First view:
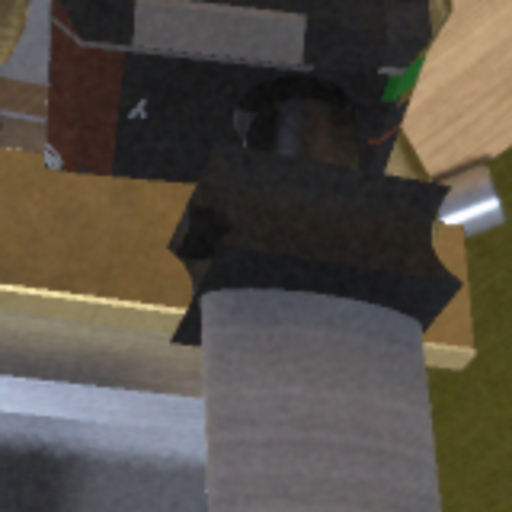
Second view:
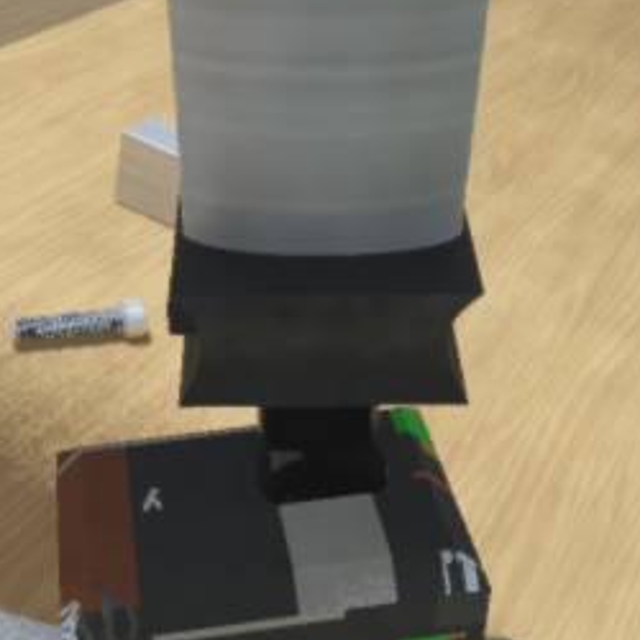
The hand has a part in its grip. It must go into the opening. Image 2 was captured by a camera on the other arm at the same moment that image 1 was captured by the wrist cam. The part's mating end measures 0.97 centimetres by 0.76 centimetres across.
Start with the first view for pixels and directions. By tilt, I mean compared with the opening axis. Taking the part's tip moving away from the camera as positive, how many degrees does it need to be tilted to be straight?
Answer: 2.6°

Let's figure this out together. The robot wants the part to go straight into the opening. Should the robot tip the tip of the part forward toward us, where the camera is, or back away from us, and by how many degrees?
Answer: Back away from us, 2.6 degrees.

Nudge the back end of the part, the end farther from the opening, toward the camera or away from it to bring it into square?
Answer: Toward the camera

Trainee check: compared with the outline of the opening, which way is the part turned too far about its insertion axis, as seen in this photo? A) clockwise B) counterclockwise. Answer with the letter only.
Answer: A

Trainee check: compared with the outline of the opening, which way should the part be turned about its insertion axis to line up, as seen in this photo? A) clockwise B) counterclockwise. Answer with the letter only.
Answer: B

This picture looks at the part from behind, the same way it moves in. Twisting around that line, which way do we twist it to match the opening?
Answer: Counterclockwise.

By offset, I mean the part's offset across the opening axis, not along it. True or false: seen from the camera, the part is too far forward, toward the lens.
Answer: True

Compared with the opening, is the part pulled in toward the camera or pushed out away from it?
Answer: Pulled in

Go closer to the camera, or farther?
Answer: Farther.
